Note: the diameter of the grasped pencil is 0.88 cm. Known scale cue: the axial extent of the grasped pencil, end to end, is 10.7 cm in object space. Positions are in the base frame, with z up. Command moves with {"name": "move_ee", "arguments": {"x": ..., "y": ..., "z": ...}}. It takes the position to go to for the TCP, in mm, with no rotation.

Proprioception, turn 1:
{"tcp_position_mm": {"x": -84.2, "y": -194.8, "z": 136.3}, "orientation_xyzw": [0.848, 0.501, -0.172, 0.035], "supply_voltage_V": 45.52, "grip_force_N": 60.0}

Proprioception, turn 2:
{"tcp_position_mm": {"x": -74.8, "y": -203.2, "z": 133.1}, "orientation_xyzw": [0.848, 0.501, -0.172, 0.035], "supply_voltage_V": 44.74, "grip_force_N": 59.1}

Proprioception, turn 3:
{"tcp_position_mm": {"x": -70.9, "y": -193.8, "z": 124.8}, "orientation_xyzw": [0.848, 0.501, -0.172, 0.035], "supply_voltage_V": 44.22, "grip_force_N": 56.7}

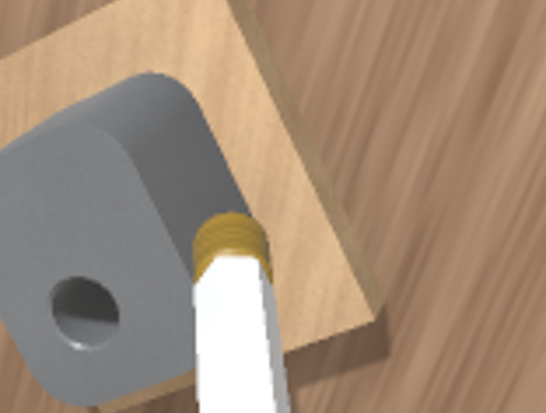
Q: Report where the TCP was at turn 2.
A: {"x": -74.8, "y": -203.2, "z": 133.1}
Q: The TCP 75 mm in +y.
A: {"name": "move_ee", "arguments": {"x": -70.9, "y": -118.8, "z": 124.8}}
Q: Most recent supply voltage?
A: 44.22 V
